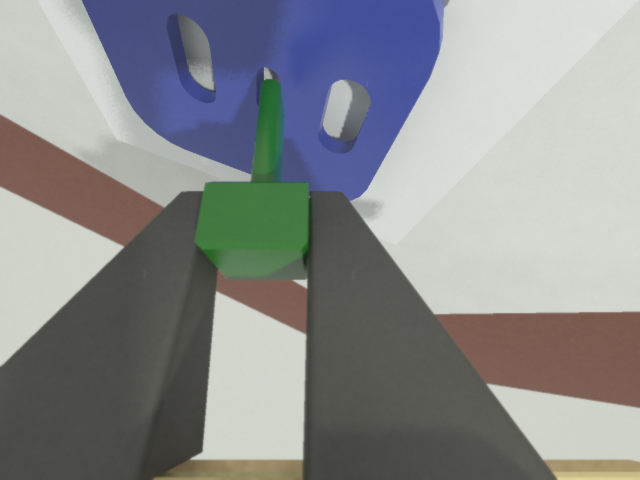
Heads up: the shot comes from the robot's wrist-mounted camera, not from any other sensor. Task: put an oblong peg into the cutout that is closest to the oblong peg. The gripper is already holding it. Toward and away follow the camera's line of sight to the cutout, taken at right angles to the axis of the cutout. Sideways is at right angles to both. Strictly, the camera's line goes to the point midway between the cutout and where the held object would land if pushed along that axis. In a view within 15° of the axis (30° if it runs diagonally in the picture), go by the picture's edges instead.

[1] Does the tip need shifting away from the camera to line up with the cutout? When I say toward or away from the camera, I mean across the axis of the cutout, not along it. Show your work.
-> Tip at (273, 101), cutout at (268, 92)
Gap along the axis ≈ 7.6 mm
Pushed straight in, it lands at (284, 81)
Its miss has a component of 18.9 px toward the camera
Scale that way ≈ 2.9 px/mm
Offset = 18.9 / 2.9 = 6.5 mm
Final answer: Yes

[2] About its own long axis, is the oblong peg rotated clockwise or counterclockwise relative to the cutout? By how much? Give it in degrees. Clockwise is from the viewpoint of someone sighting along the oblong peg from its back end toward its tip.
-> 10° counterclockwise

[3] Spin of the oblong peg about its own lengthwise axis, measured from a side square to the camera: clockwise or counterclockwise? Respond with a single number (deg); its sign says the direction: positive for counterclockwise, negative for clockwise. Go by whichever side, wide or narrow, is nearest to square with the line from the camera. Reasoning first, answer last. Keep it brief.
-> Across its tip, its midline runs from (263, 101) to (283, 101)
Square to the camera, that would run from (263, 99) to (283, 102)
So it's rolled about 11° counterclockwise
Final answer: 11

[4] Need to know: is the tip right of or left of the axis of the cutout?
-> Right

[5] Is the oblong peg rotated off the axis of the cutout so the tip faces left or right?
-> Left

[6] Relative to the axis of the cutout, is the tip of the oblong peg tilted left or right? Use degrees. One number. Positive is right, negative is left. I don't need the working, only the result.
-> -17
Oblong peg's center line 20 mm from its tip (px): (267, 169)
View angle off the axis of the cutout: 46°
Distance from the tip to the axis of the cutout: 6.9 mm
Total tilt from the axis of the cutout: 18°
